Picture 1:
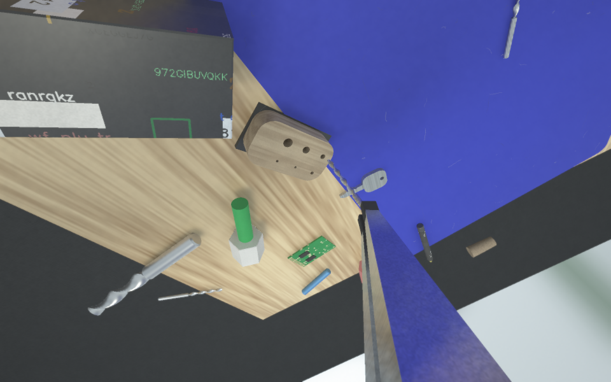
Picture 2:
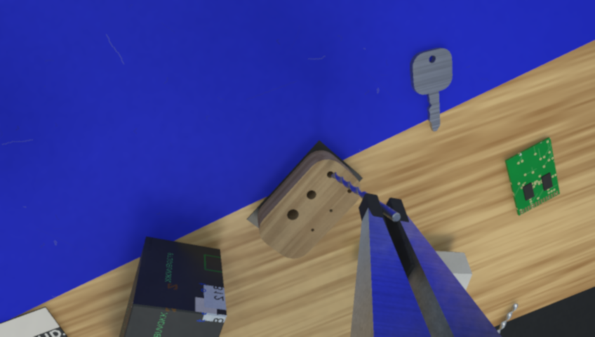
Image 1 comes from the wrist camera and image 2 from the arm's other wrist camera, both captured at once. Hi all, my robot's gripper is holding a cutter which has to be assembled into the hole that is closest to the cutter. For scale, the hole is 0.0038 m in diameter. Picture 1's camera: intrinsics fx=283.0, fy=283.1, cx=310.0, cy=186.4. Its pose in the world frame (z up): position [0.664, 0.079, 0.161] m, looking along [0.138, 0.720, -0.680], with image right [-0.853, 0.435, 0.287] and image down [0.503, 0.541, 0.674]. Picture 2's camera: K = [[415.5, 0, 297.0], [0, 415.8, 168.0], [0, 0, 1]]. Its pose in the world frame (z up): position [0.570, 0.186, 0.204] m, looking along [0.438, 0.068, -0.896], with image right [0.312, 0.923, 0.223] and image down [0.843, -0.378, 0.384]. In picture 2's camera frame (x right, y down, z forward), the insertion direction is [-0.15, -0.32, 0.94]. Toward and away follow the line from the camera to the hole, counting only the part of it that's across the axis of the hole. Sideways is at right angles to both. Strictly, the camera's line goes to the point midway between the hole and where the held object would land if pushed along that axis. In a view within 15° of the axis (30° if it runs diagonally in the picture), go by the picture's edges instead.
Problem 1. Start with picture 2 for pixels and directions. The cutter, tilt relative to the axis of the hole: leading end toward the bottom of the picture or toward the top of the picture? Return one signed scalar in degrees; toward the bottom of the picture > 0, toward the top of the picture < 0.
4
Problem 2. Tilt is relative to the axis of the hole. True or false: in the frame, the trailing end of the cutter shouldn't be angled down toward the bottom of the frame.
False
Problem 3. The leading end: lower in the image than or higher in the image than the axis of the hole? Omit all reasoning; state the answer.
Higher
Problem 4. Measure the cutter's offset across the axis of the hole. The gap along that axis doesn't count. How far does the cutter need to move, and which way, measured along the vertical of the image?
2 mm toward the bottom
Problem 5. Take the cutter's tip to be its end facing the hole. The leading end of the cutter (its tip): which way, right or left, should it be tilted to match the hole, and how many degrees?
Right, 9°
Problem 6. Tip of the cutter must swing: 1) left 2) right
2
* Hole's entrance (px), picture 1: [322, 156]
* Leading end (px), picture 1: [328, 160]
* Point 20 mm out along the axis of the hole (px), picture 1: [334, 172]
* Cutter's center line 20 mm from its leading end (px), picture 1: [343, 179]
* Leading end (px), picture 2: [333, 174]
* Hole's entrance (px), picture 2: [330, 174]
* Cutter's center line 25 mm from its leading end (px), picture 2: [354, 188]
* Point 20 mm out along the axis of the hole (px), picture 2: [339, 188]
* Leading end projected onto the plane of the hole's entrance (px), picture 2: [331, 170]
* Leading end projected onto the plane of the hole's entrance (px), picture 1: [325, 156]
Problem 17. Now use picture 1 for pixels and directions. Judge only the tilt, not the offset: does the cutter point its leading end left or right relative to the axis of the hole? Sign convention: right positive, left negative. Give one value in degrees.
0
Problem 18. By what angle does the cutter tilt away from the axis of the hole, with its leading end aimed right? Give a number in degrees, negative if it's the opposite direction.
0
